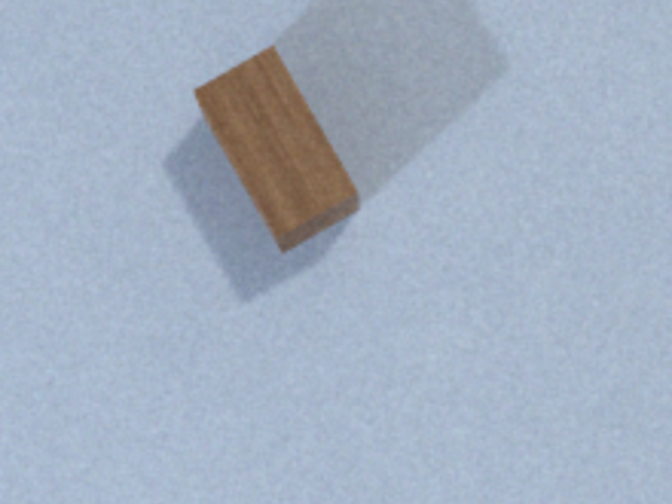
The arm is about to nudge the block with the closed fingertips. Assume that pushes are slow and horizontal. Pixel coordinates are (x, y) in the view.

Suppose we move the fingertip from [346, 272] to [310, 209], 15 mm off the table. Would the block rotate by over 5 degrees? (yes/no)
no
